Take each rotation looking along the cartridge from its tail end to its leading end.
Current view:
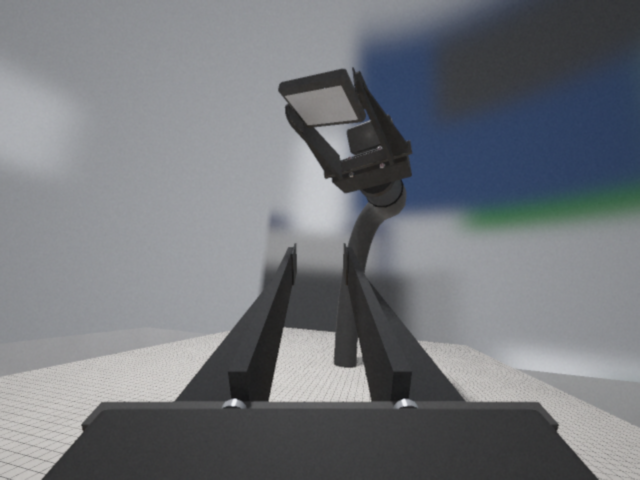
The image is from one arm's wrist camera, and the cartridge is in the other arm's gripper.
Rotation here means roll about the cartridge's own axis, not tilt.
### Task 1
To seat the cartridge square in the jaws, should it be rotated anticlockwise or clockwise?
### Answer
clockwise
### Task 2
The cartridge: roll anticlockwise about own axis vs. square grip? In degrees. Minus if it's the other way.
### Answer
16
